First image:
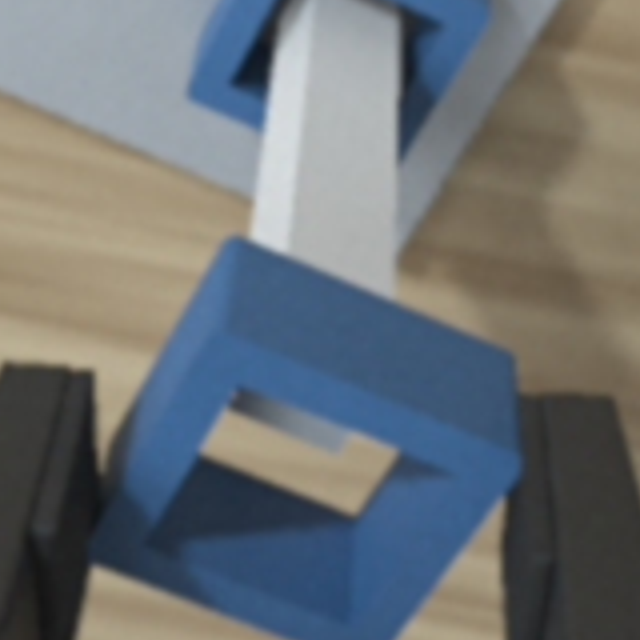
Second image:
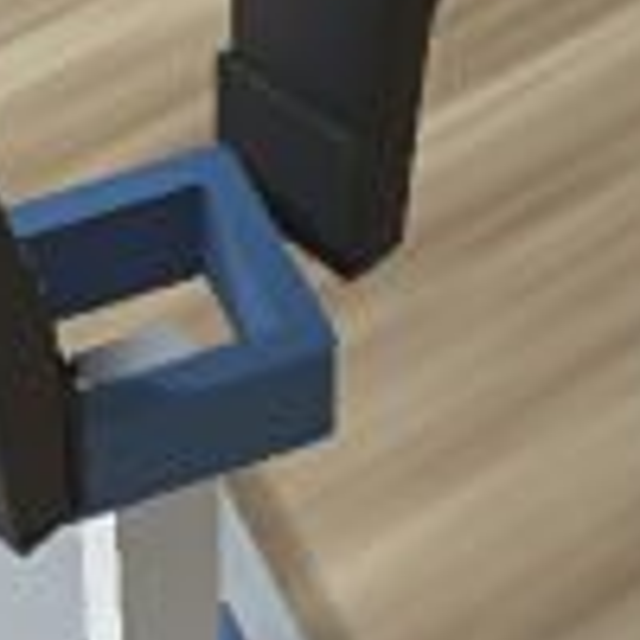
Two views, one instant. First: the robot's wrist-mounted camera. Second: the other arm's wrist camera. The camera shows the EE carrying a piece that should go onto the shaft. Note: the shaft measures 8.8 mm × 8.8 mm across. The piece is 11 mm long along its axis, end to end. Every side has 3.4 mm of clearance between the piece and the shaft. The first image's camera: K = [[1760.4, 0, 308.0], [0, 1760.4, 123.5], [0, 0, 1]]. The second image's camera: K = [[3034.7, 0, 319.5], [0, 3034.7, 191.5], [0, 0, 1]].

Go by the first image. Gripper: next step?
It's lined up and straight, so push it straight on.
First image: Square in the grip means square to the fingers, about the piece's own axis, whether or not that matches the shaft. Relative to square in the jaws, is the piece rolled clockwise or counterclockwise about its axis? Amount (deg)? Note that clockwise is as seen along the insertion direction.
24 degrees clockwise
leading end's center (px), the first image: [306, 403]
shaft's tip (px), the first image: [308, 390]
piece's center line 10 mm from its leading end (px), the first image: [298, 501]
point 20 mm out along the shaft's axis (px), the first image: [291, 601]
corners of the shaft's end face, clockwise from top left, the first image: [279, 323], [392, 370], [336, 454], [226, 410]
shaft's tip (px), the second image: [143, 377]
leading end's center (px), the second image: [147, 376]
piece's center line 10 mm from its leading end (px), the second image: [144, 290]
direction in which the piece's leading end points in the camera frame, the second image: [-0.01, 0.68, 0.73]
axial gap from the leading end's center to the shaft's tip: 0.7 mm
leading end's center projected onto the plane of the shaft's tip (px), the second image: [148, 382]
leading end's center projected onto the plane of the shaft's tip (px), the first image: [306, 396]
